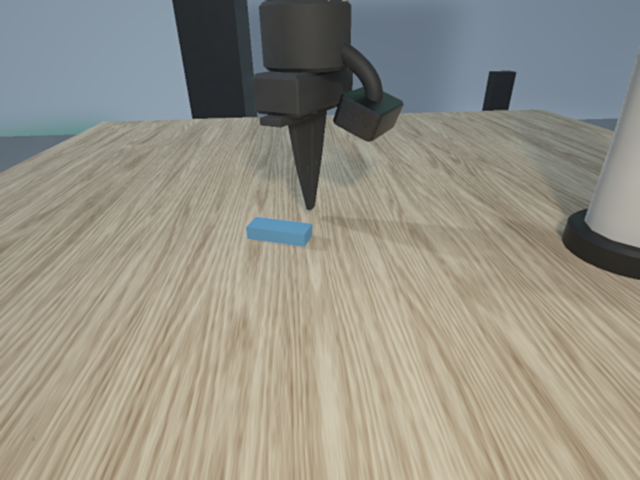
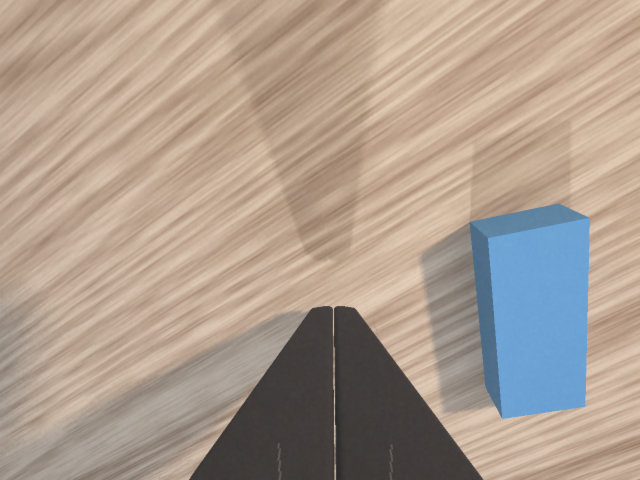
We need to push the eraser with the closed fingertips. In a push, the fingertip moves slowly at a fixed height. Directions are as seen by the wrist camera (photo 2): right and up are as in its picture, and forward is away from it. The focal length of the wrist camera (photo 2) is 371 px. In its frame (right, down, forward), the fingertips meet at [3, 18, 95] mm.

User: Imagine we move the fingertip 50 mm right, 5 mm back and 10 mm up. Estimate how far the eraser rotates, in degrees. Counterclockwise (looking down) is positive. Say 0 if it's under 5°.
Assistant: -34
